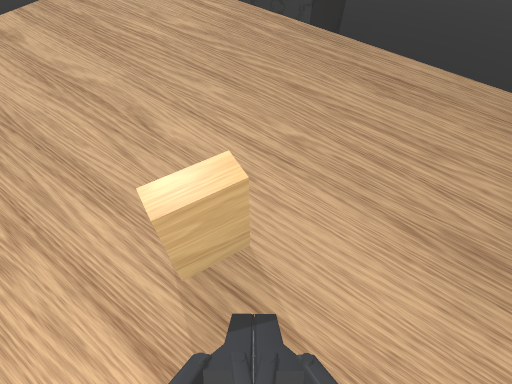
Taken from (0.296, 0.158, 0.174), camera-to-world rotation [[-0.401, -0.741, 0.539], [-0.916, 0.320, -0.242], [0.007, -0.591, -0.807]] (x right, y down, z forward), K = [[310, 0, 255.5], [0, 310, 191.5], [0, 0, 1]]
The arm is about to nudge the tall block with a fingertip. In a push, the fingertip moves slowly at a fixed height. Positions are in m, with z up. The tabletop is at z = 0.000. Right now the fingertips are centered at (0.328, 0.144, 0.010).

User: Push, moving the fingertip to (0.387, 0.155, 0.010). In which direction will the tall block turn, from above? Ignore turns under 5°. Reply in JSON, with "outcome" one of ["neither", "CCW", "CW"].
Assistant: {"outcome": "CW"}
